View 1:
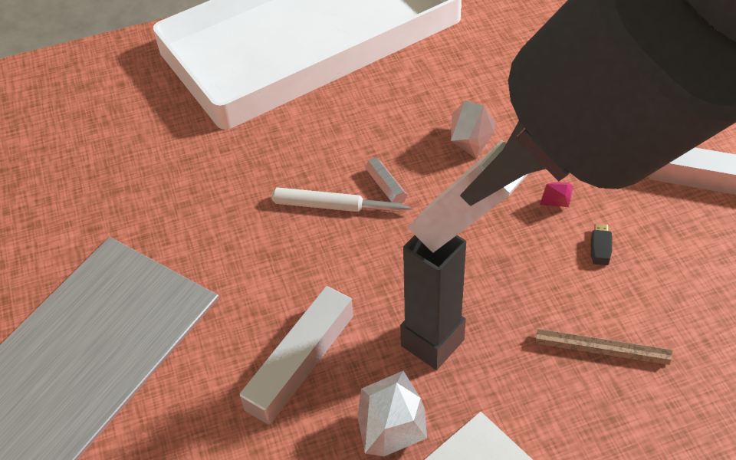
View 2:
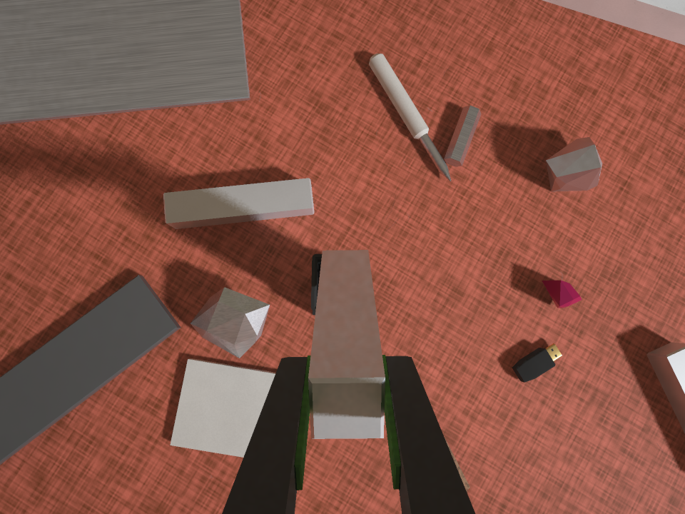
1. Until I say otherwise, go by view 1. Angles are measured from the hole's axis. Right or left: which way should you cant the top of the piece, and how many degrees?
Left, 22 degrees
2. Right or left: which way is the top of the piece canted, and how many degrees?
Right, 22 degrees
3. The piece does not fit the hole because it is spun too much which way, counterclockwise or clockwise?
counterclockwise
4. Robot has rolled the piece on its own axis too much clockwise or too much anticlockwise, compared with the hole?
anticlockwise
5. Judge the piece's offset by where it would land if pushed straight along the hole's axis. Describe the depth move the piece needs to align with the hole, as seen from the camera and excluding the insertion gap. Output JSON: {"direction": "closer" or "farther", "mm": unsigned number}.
{"direction": "closer", "mm": 4}
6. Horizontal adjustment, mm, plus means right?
2 mm
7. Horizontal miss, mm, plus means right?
-2 mm
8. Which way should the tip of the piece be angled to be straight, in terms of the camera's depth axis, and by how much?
Toward the camera, 19°
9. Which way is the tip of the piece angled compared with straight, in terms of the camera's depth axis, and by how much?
Away from the camera, 19°
